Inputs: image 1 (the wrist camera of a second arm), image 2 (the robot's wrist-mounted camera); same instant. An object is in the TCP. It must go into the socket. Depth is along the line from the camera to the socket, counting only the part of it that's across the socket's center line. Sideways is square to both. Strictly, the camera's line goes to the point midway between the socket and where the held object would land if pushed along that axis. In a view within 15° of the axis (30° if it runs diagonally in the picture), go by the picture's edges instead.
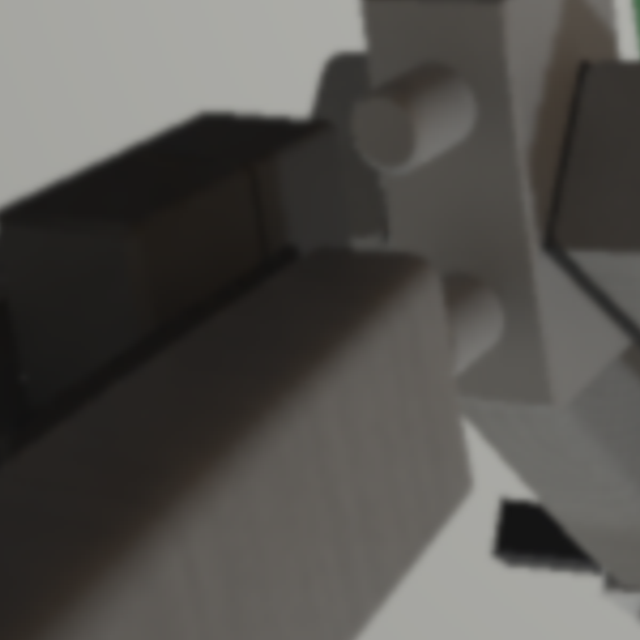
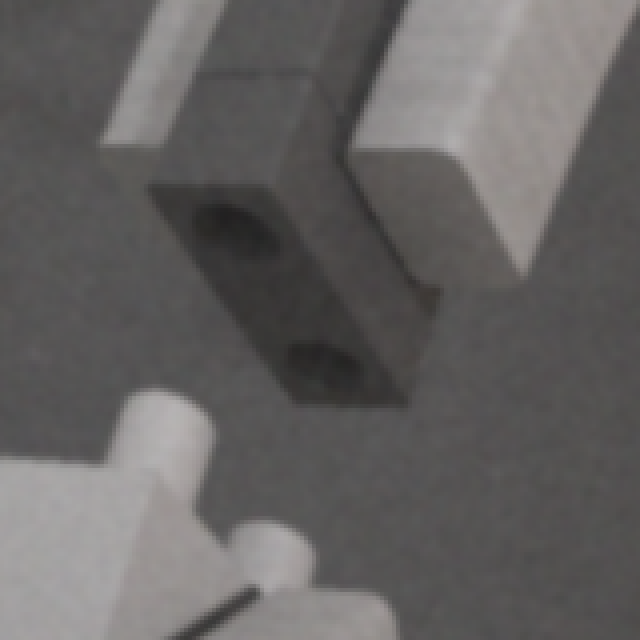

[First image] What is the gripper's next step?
It's lined up and straight, so push it straight in.
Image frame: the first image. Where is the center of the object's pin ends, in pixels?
(399, 243)
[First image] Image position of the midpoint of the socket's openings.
(295, 314)
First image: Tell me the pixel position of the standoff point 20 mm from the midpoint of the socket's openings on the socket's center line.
(426, 225)
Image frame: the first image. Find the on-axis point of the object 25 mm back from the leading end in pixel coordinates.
(538, 150)
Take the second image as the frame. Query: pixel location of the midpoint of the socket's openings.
(282, 303)
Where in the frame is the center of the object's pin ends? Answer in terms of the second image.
(226, 479)
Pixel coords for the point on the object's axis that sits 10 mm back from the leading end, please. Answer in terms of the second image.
(189, 601)
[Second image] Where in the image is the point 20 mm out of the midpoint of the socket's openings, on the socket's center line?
(208, 532)
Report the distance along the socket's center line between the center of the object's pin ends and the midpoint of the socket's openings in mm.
16 mm
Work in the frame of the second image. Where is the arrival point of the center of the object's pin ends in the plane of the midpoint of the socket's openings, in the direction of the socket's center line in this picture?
(282, 304)
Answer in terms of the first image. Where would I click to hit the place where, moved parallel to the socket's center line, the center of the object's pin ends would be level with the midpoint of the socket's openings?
(295, 313)
